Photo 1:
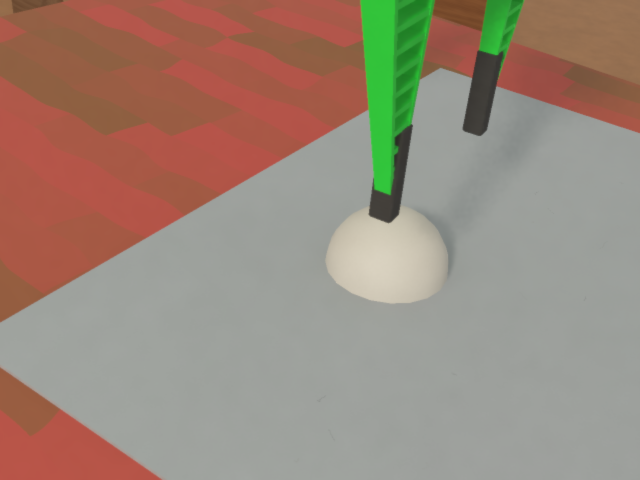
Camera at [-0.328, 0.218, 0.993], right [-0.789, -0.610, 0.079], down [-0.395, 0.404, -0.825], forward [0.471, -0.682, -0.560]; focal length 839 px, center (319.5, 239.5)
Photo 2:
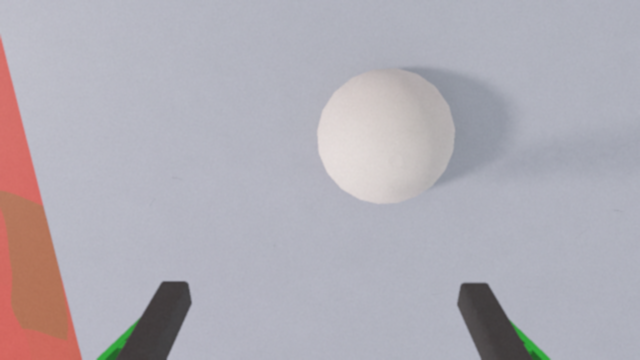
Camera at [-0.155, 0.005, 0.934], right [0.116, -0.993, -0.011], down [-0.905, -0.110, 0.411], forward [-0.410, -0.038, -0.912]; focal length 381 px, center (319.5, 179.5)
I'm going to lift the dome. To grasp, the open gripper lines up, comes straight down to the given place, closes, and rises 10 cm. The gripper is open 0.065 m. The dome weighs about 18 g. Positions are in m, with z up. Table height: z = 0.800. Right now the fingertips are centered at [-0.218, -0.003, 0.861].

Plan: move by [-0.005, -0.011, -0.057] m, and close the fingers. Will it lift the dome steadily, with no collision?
No

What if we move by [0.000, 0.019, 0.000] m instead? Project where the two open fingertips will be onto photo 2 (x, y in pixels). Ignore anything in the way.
[113, 285] and [381, 286]

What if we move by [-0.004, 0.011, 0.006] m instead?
[136, 316] and [414, 318]

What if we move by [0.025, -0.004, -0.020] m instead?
[228, 167] and [473, 168]

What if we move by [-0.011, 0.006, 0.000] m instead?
[167, 324] and [422, 326]
